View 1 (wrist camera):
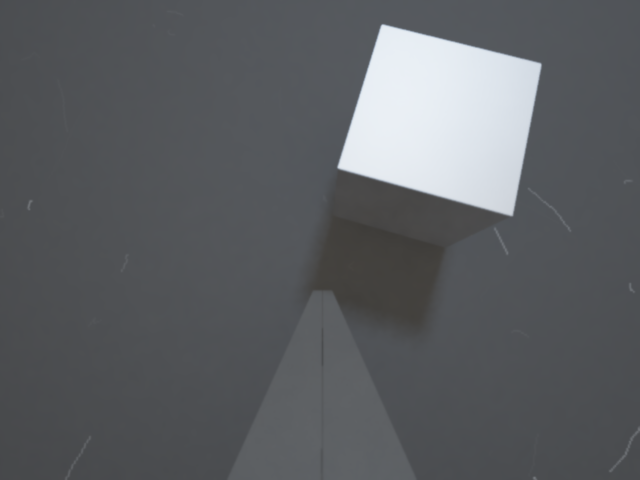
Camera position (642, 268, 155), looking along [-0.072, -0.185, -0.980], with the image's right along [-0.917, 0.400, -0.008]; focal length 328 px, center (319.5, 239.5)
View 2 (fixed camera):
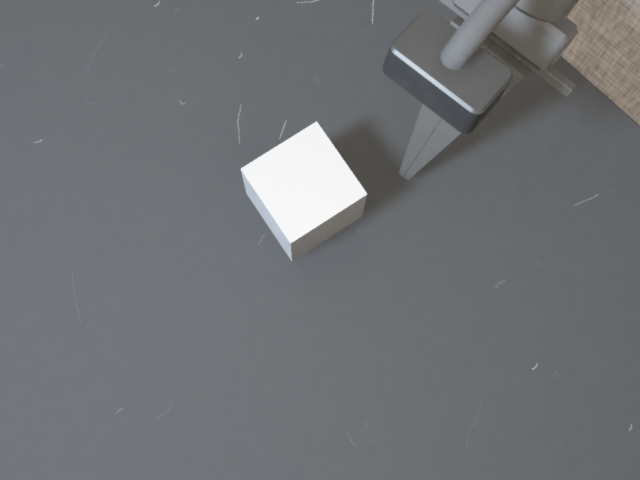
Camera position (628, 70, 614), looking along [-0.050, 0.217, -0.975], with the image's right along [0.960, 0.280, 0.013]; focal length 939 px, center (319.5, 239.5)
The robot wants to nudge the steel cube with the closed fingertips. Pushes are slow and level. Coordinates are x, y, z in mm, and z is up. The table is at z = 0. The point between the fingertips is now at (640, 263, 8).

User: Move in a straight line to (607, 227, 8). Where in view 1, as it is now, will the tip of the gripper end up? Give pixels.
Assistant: (355, 195)

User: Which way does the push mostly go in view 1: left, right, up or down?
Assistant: up

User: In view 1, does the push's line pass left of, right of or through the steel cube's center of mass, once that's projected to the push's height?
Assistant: Left of it

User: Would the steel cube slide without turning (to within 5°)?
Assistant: No.
